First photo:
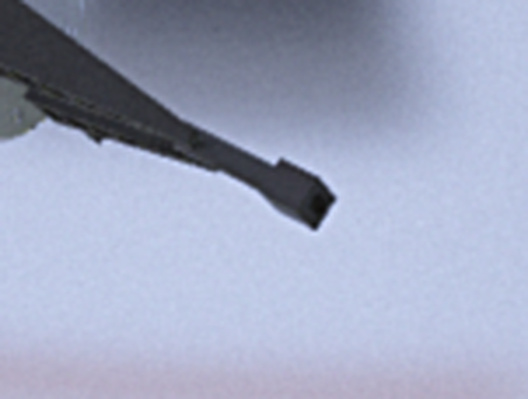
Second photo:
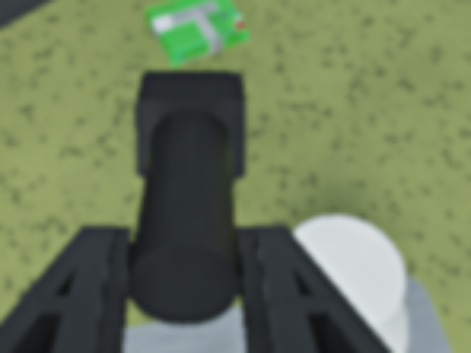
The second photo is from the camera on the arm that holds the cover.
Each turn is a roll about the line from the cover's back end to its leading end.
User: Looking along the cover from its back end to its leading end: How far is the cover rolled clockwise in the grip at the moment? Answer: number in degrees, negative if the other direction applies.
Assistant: 0
